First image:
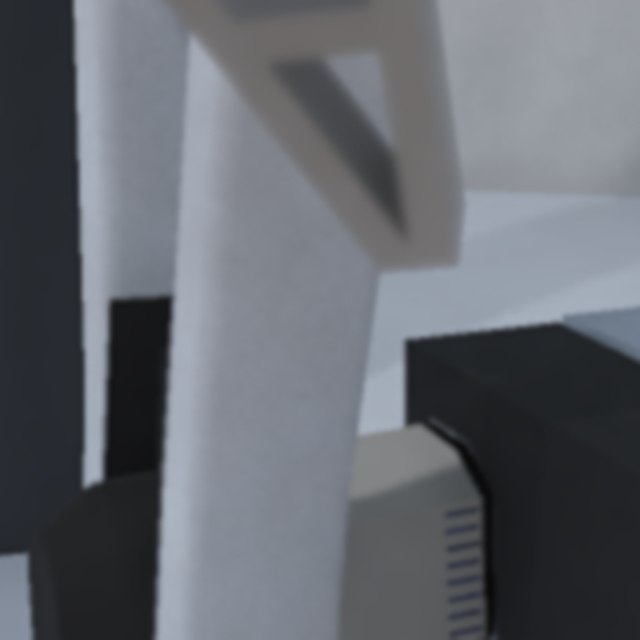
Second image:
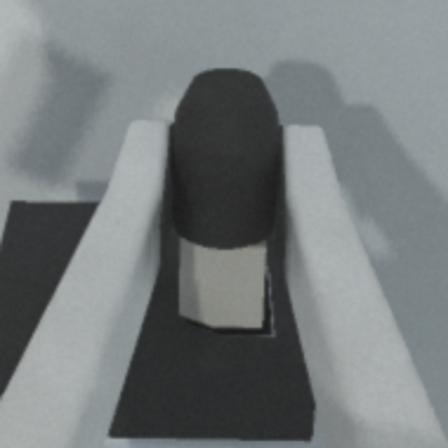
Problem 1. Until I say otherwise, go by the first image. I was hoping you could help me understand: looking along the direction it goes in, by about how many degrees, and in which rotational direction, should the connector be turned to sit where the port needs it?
2° counterclockwise
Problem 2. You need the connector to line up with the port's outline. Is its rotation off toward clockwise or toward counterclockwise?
It's off toward clockwise.
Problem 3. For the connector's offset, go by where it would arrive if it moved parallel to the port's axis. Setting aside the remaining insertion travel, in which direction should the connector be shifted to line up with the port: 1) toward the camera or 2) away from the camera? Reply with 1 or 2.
2
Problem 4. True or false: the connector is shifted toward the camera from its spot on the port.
True
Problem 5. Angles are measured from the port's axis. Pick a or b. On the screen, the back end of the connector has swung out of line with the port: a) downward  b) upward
a
